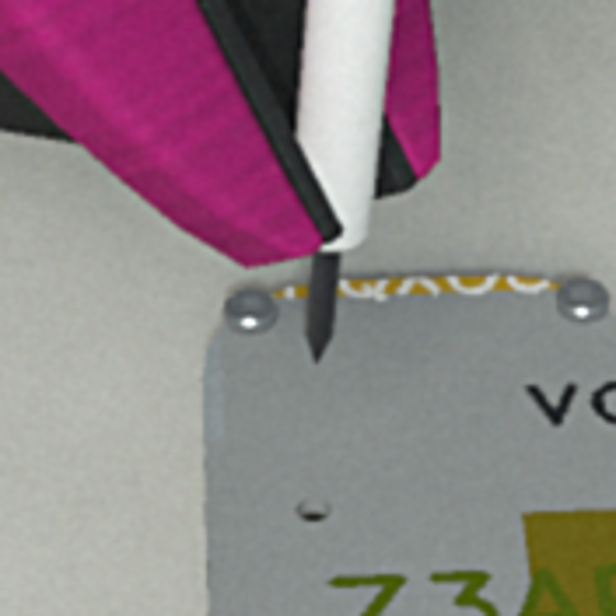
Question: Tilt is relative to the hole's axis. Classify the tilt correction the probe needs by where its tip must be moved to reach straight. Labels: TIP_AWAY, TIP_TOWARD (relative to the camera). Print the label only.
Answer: TIP_TOWARD
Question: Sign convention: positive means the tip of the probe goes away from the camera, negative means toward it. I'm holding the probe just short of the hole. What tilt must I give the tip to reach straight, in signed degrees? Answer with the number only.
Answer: -3
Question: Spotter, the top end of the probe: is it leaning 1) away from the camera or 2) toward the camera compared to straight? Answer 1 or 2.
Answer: 2
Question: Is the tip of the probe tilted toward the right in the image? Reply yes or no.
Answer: no
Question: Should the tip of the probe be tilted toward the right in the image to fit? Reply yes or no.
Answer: yes
